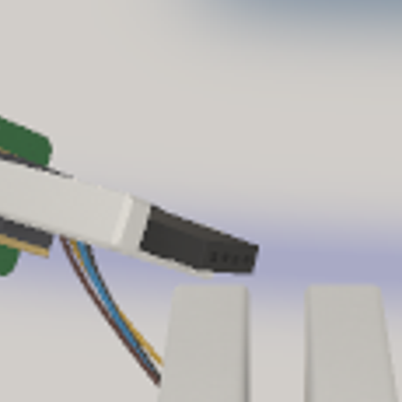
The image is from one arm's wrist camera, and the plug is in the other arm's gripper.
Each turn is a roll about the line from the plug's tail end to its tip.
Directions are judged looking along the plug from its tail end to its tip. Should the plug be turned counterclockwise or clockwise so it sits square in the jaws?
Counterclockwise

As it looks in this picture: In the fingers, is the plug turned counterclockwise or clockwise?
Counterclockwise
